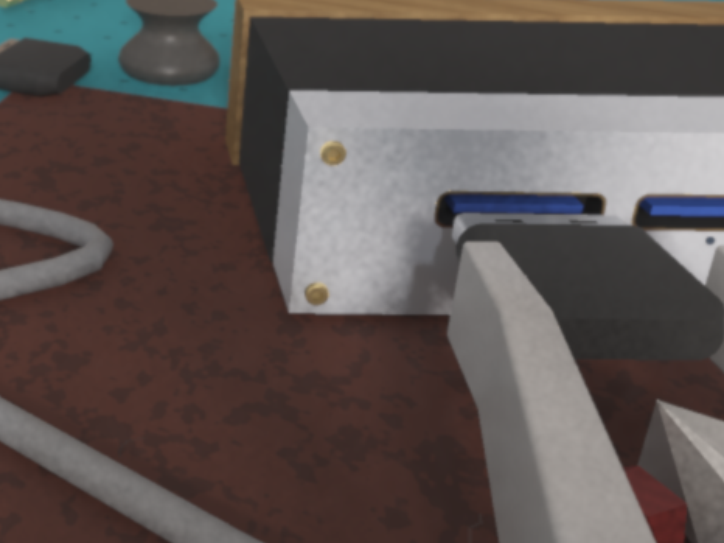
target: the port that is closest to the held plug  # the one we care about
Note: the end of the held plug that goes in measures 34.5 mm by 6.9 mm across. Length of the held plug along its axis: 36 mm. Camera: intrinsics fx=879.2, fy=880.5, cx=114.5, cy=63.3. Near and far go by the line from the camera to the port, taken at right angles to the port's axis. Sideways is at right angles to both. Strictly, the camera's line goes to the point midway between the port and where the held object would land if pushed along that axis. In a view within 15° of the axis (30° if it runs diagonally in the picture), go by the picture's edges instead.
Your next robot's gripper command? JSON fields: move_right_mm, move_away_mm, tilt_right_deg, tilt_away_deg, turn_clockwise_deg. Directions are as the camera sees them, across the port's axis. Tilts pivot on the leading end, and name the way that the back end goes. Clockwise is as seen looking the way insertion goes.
{"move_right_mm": 0.0, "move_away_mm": 0.0, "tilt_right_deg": 0, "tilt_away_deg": 0, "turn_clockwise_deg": 0}
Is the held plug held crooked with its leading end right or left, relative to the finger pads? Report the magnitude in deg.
0 degrees
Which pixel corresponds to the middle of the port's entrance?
(520, 210)
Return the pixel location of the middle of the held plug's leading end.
(536, 228)
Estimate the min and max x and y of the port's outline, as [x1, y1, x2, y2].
[438, 193, 601, 227]
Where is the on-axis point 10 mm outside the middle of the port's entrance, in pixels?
(541, 235)
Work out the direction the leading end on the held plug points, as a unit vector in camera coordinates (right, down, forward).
[-0.01, -0.34, 0.94]
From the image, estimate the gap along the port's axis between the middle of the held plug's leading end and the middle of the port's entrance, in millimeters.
7.4 mm
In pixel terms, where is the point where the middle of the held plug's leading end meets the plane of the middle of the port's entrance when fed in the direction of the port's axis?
(520, 210)
